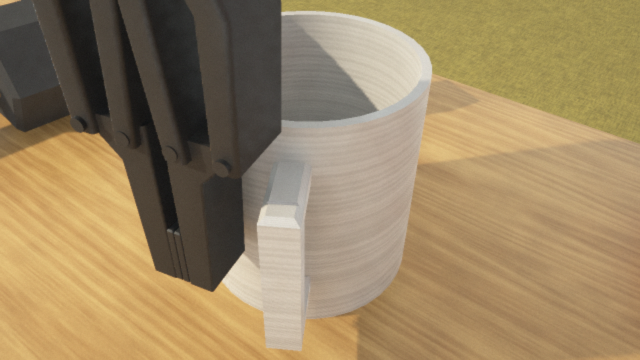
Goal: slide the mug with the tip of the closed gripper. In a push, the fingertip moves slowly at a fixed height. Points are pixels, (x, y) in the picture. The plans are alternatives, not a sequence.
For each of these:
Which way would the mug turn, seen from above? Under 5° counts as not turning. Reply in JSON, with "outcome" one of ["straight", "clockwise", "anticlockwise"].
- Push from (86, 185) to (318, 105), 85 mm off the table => {"outcome": "anticlockwise"}
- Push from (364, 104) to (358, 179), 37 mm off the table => {"outcome": "clockwise"}
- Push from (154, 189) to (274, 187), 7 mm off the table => {"outcome": "clockwise"}
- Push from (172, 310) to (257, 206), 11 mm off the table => {"outcome": "clockwise"}
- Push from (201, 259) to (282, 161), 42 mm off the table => {"outcome": "clockwise"}
